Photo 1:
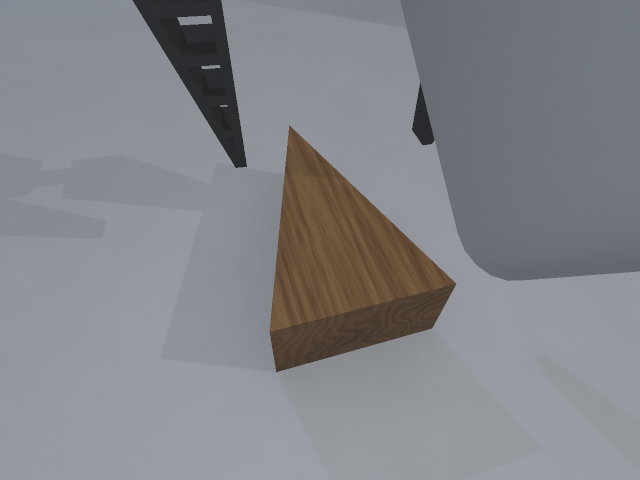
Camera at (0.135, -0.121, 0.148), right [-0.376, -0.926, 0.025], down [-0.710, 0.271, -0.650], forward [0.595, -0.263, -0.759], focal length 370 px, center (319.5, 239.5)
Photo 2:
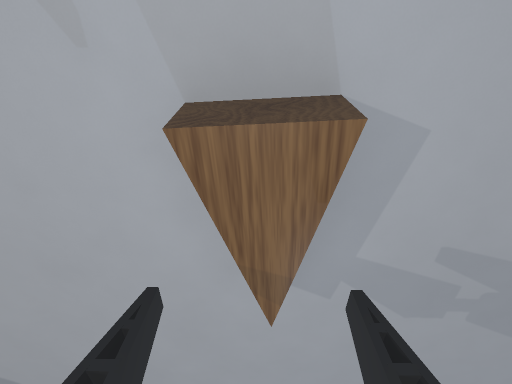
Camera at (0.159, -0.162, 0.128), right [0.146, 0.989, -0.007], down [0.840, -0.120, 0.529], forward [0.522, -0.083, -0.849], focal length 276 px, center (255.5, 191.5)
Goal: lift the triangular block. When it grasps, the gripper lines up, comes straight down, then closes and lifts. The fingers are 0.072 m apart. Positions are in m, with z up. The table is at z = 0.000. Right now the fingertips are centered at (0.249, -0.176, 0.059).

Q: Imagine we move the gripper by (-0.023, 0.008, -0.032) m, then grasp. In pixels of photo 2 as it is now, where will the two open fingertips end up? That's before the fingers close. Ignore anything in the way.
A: (183, 200) and (348, 202)

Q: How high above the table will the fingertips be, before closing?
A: 0.027 m

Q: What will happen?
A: It's held firmly, and lifts cleanly.
